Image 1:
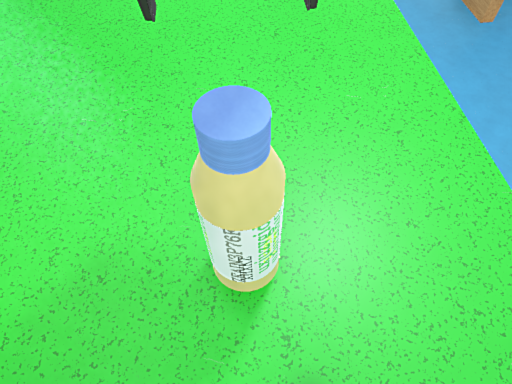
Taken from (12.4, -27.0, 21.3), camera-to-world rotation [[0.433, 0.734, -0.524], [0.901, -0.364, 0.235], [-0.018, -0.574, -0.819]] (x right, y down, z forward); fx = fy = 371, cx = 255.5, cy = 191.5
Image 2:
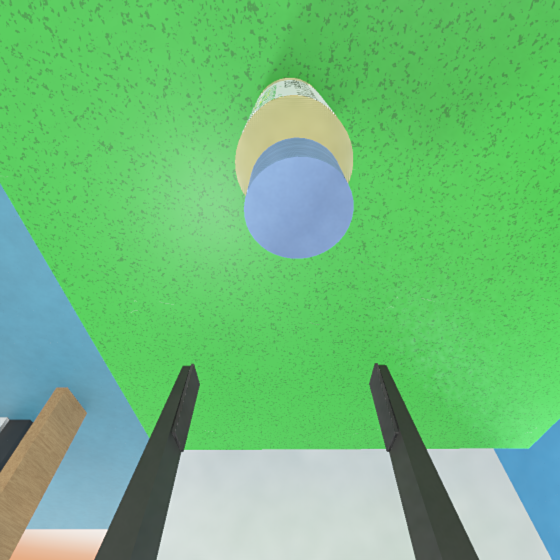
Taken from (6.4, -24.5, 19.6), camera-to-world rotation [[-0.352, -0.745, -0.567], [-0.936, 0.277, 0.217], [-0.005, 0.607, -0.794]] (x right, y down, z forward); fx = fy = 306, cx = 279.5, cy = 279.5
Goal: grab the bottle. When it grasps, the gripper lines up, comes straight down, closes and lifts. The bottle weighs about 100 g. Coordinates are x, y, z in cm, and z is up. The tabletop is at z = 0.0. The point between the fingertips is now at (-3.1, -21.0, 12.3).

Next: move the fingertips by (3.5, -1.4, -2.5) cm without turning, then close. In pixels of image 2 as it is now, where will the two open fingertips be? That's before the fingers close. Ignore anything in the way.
(198, 256) and (376, 255)

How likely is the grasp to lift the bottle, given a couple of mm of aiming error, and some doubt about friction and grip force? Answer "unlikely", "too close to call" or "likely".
unlikely

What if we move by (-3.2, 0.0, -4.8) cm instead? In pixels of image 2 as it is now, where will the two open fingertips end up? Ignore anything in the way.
(243, 334) and (361, 333)

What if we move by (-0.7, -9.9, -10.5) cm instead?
(384, 198) and (497, 197)
